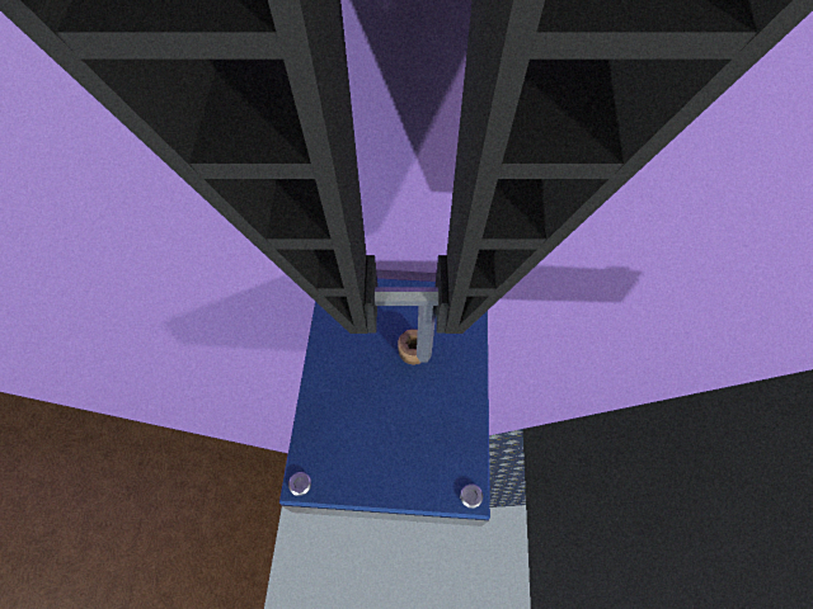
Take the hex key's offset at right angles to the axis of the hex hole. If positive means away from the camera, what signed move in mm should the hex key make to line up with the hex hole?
+6.1 mm
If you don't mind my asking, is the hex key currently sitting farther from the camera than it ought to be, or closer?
closer
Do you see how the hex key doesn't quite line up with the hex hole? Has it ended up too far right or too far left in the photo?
It's ended up too far right.
